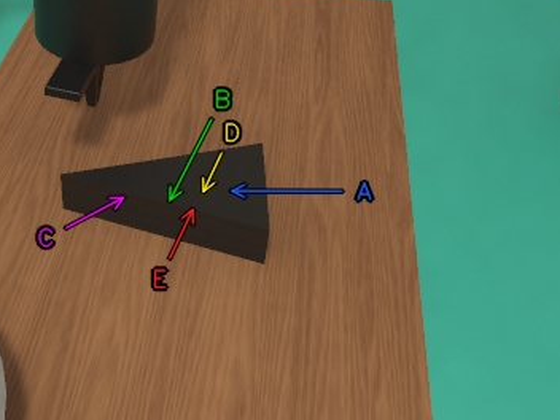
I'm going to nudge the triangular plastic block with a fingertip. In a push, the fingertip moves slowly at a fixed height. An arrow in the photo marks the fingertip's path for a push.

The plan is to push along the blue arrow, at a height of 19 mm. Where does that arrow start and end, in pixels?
From (342, 191) to (232, 190)

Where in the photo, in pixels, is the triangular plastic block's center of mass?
(196, 197)

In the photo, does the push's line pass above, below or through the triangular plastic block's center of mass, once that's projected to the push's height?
Through it

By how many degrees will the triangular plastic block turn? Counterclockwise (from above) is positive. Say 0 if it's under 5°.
0
